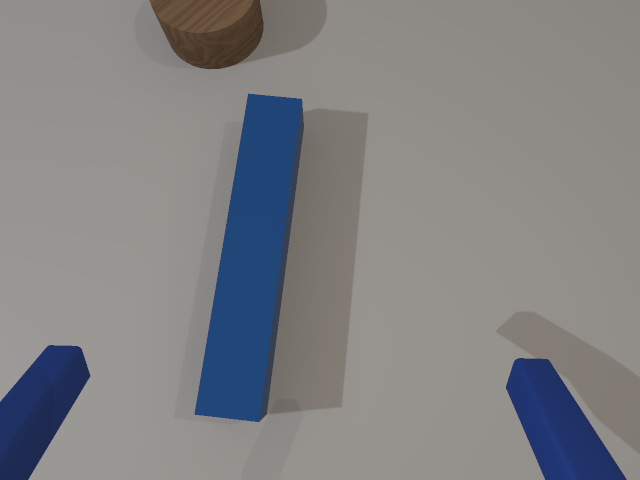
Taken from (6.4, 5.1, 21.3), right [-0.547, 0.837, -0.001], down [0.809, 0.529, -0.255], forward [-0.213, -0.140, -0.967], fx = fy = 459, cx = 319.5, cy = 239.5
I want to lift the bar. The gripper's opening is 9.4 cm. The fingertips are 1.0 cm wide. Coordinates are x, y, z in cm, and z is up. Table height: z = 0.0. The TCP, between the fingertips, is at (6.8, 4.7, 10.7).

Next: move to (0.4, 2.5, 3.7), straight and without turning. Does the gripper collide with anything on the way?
No

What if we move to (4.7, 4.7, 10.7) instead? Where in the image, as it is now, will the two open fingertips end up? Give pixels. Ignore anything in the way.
(145, 284) and (551, 295)

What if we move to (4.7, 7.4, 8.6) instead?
(253, 349) and (604, 358)
